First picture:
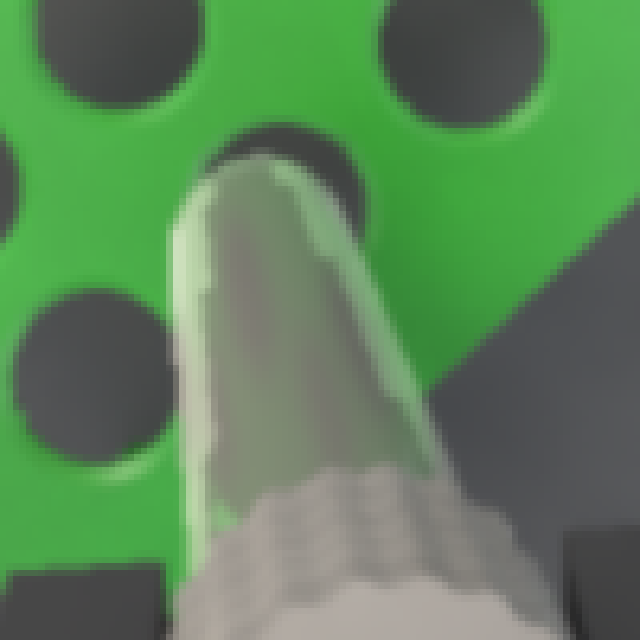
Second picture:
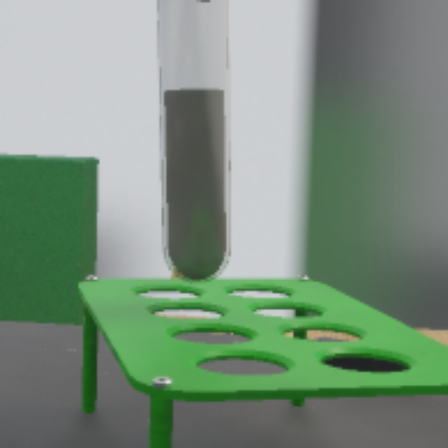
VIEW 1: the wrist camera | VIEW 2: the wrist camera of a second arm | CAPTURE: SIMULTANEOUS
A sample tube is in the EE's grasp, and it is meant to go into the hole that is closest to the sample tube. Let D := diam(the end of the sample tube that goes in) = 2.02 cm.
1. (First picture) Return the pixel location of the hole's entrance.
(281, 212)
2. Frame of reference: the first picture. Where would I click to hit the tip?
(254, 224)
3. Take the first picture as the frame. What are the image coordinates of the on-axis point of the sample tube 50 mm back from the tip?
(297, 405)
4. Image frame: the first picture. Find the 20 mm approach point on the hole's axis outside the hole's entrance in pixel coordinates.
(278, 268)
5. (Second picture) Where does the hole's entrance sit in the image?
(188, 310)
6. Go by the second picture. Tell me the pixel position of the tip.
(197, 281)
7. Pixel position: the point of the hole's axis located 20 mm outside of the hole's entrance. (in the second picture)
(190, 242)
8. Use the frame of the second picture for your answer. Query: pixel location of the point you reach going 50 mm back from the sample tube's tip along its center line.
(194, 112)
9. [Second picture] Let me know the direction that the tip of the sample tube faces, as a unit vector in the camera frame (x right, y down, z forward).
[0.02, 0.98, 0.20]
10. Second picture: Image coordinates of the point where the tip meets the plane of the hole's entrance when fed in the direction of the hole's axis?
(196, 308)
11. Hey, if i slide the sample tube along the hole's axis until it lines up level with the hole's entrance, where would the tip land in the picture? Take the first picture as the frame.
(256, 203)
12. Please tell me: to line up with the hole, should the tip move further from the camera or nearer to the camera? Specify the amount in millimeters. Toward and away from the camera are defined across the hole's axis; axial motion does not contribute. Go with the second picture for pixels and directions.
nearer, 2.2 mm
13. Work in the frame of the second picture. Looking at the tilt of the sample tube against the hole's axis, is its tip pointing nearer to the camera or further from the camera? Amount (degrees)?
further, 6°
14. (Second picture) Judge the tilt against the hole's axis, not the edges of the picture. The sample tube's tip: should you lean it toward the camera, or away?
toward
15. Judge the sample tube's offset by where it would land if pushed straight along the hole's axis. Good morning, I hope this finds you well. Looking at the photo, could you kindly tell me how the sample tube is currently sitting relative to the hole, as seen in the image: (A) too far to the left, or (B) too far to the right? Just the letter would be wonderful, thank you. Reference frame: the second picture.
B
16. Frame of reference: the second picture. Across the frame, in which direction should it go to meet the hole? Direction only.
left
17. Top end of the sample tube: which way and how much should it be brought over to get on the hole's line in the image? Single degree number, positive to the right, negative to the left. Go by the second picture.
3°
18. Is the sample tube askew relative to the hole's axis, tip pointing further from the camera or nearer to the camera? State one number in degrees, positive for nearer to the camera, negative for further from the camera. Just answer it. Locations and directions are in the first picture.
-1
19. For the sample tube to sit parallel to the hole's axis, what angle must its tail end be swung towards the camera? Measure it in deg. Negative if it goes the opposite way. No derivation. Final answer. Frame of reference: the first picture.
-1
